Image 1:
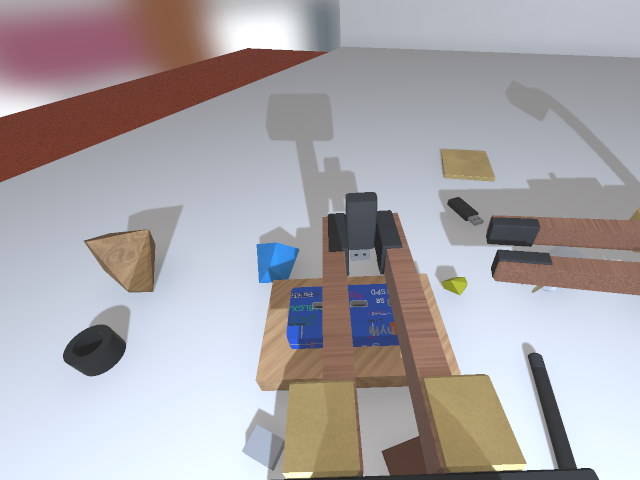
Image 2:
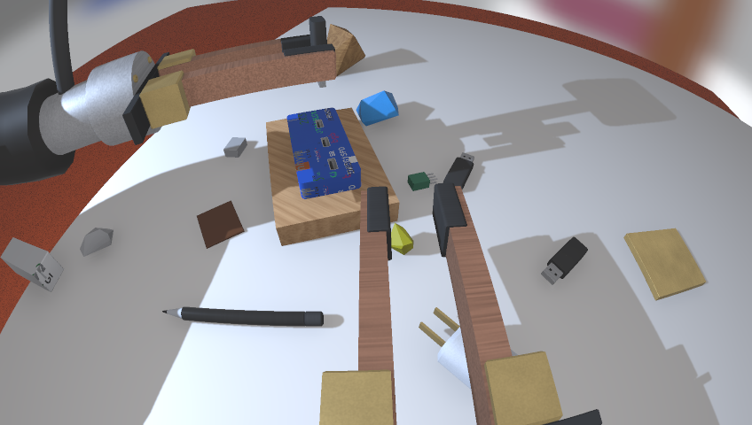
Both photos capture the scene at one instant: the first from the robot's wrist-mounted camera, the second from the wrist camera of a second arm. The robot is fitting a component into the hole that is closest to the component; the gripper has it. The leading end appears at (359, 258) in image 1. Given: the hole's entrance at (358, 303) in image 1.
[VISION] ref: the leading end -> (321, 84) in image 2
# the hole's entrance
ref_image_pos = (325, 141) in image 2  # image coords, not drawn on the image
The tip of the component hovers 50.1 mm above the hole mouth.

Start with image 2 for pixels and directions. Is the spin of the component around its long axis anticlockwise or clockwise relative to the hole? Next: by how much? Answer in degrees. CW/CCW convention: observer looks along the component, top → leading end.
Anticlockwise, 0.7 degrees
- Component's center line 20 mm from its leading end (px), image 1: (360, 235)
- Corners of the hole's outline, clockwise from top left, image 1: (350, 301), (366, 300), (367, 306), (350, 306)
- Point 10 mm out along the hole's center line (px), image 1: (358, 295)
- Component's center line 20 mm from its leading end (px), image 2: (319, 57)
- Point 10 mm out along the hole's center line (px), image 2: (324, 131)
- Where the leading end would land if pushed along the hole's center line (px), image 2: (326, 141)
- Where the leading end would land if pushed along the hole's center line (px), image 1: (358, 302)
